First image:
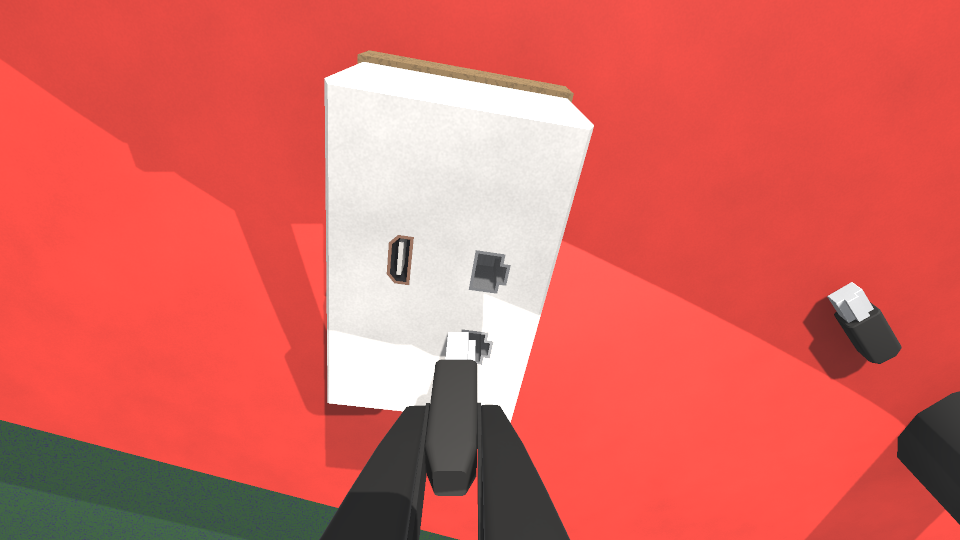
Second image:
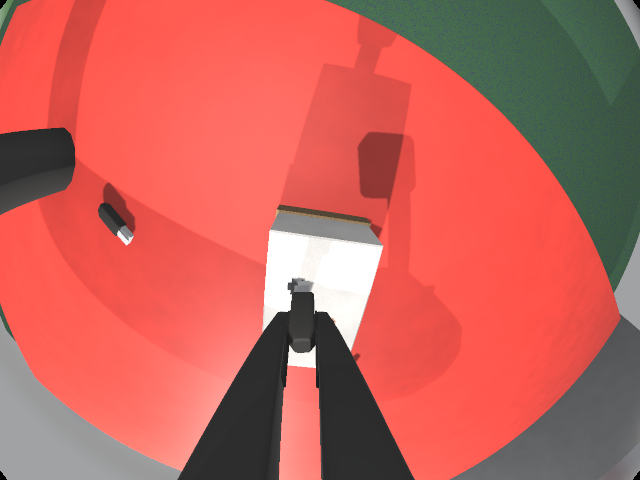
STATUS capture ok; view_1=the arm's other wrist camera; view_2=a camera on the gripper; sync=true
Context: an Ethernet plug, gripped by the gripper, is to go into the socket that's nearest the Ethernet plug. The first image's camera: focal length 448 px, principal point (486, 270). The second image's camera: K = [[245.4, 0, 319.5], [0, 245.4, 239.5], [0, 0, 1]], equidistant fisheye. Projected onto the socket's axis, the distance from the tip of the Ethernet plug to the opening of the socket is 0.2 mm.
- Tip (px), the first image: (458, 345)
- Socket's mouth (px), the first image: (472, 347)
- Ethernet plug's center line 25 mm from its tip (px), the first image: (455, 401)
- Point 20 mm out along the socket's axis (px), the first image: (470, 391)
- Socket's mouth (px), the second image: (296, 287)
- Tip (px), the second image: (303, 288)
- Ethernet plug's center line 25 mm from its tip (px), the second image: (302, 312)
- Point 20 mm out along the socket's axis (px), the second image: (295, 305)
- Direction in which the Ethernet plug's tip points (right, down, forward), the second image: [-0.04, -0.35, 0.94]
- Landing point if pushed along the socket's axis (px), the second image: (303, 288)
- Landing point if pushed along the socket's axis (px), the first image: (458, 344)
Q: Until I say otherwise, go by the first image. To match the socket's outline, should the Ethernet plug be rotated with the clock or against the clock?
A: with
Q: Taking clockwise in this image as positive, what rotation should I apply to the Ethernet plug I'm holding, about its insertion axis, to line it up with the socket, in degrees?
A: +9°
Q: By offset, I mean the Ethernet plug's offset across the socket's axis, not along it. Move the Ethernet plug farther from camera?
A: Yes
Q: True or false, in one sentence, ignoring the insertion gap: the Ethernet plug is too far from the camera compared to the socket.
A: False, it is not too far from the camera.
